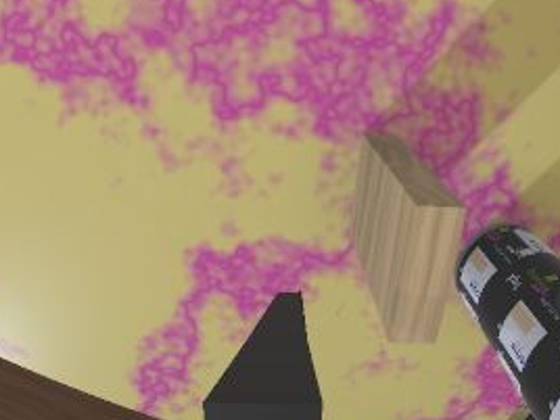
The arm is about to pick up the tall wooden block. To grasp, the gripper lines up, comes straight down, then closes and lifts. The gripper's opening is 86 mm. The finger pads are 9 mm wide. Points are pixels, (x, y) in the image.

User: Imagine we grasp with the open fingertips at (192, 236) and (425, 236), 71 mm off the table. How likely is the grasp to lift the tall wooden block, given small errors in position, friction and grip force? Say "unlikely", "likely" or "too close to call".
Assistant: unlikely
